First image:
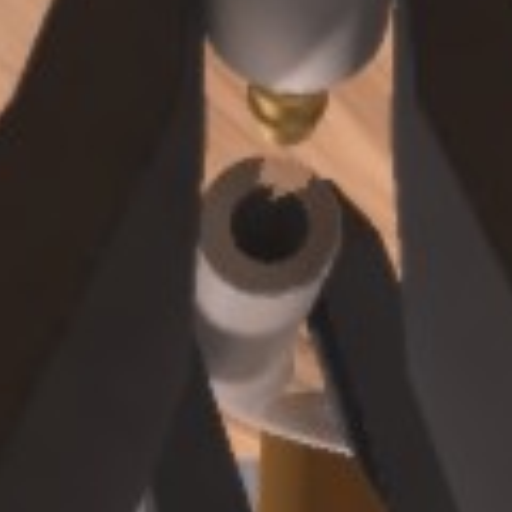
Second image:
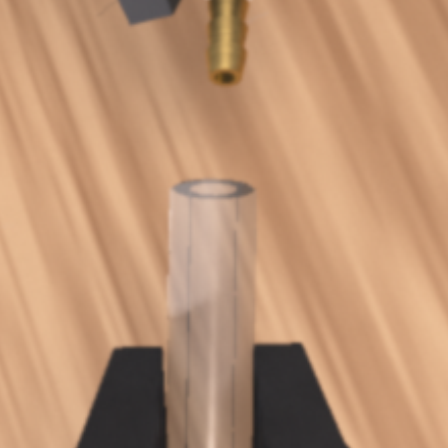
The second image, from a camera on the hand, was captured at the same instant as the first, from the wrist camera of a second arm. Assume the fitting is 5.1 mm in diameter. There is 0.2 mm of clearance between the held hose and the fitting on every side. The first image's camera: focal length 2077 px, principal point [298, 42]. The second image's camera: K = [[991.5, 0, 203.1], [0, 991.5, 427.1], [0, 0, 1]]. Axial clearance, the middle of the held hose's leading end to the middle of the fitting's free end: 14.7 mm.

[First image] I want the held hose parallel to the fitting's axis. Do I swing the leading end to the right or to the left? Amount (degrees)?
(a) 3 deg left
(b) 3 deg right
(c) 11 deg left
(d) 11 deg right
a

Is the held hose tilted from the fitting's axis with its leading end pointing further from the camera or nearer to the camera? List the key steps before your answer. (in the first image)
Leading end at [269, 224]
30 mm back along its center line: [242, 307]
If it were straight, that would be at [258, 371]
The difference has a component of 60.8 px further from the camera
At about 11.46 px/mm, that's 60.8 / 11.46 = 5.3 mm
Its tail end leans asin(5.3 / 30) = 10° that way, so its leading end points nearer to the camera
Answer: Nearer

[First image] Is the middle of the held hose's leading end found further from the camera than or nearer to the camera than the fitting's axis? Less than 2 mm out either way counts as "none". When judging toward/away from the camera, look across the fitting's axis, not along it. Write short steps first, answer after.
The first image: leading end at [269, 224], fitting at [286, 117]
The second image: leading end at [213, 189], fitting at [225, 77]
Let g be the gap along the axis, d the offset away from the first image's camera, and s the offset to the right in the first image
s ≈ -0.5 mm
In the first image it looks 7.5 mm out along the axis: 0.45 g - 0.89 d = 7.5
In the second image it looks 12.3 mm out along the axis: 0.86 g + 0.46 d - 0.22 s = 12.3
Solving: g = 14.7 mm, d = -1.0 mm
Answer: none

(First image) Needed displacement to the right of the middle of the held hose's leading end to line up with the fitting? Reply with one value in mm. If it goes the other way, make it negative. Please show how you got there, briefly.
Leading end at [269, 224], fitting at [286, 117]
Gap along the axis ≈ 14.7 mm
Pushed straight on, it lands at [276, 131]
Its miss has a component of 8.3 px to the left
Scale that way ≈ 15.8 px/mm
Offset = 8.3 / 15.8 = 0.5 mm
Answer: 0.5
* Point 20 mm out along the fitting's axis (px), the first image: [275, 242]
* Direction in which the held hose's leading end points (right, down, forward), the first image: [0.09, -0.31, -0.95]
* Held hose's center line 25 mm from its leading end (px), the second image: [210, 403]
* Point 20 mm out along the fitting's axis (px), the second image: [219, 234]
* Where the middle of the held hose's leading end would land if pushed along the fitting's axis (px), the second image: [218, 74]

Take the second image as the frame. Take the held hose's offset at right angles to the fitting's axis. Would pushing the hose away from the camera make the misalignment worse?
No

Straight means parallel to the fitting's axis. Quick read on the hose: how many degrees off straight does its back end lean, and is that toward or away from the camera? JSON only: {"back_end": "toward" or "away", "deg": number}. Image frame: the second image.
{"back_end": "away", "deg": 11}

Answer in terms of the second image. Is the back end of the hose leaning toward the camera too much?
No
